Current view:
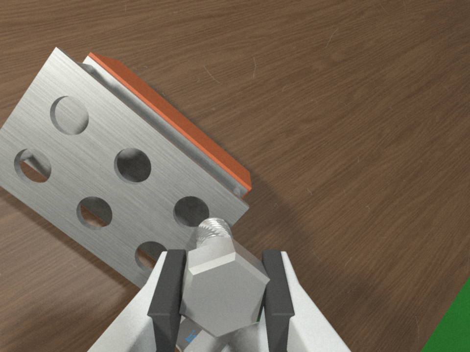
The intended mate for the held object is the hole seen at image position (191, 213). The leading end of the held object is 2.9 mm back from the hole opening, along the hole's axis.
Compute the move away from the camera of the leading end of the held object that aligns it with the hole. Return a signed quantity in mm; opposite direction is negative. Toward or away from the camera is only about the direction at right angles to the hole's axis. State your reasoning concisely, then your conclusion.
Tip at (213, 233), hole at (191, 213)
Gap along the axis ≈ 2.9 mm
Pushed straight in, it lands at (213, 231)
Its miss has a component of 10.7 px away from the camera
Scale that way ≈ 1.62 px/mm
Offset = 10.7 / 1.62 = 6.6 mm
Answer: -6.6

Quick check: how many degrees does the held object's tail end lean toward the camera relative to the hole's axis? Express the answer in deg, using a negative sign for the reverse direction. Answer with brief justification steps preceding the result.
Tip at (213, 233)
50 mm back along its center line: (222, 279)
If it were straight, that would be at (203, 285)
The difference has a component of 9.6 px toward the camera
At about 2.16 px/mm, that's 9.6 / 2.16 = 4.4 mm
Its tail end leans asin(4.4 / 50) = 5° that way, so its tip points away from the camera
Answer: 5

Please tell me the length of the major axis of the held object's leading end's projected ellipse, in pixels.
32 px

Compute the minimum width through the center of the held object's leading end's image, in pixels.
30 px

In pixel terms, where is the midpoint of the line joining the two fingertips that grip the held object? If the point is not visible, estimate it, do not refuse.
(224, 266)

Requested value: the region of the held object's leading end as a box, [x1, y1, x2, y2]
[197, 218, 229, 248]

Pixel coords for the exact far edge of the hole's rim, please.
(186, 229)

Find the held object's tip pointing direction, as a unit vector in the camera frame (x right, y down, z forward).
[-0.14, -0.19, 0.97]
